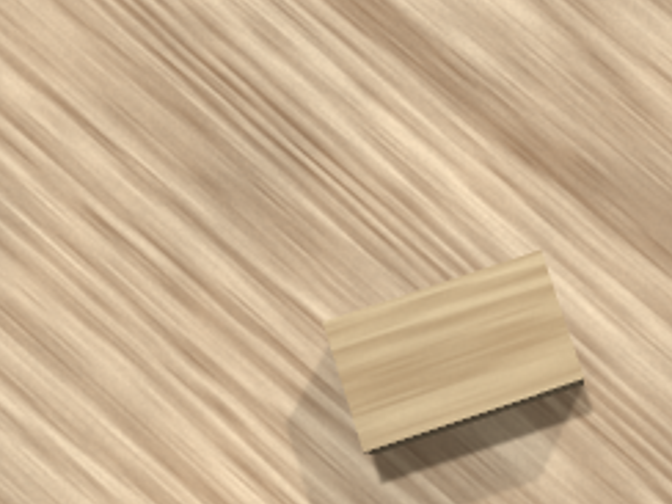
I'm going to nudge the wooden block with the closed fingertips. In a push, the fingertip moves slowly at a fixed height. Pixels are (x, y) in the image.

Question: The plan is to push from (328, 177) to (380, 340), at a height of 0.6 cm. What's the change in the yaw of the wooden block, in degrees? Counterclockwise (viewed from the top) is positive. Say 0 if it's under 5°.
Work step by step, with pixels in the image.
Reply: In the image, it goes mostly down.
The center of mass is at (456, 354).
The push's line passes left of the center of mass.
Pushing down, left of the center of mass, turns it counterclockwise.
Answer: 29
